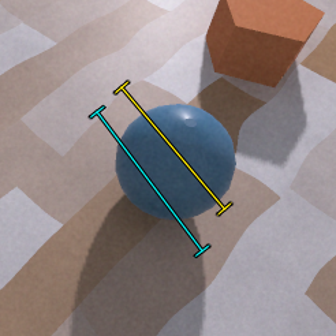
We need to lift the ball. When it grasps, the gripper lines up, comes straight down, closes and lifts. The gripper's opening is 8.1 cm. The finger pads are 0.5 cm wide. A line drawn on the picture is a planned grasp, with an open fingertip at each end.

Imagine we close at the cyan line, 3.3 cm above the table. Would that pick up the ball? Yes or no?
No
